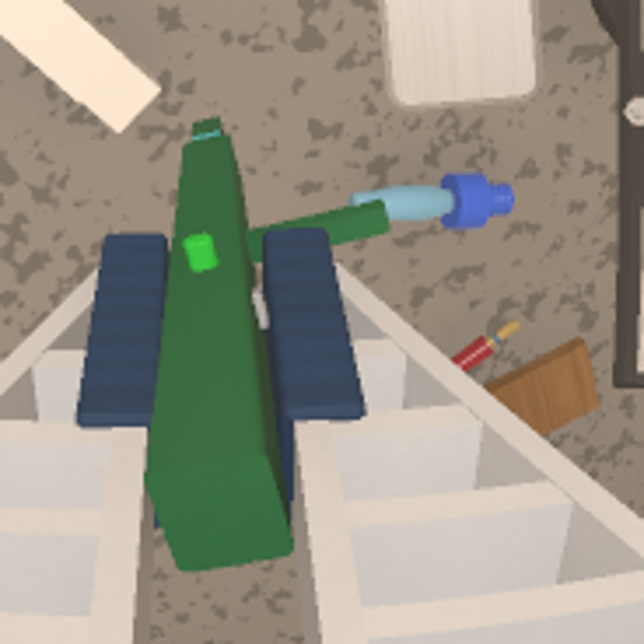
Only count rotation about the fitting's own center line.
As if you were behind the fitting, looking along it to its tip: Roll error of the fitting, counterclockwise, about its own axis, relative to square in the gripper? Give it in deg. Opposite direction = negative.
12
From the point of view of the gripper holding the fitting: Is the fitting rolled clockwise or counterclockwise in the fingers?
Counterclockwise
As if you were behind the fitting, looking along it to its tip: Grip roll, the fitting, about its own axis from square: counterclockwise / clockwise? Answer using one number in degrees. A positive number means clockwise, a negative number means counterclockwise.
-12
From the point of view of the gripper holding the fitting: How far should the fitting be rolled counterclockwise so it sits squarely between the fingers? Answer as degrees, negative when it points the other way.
-12
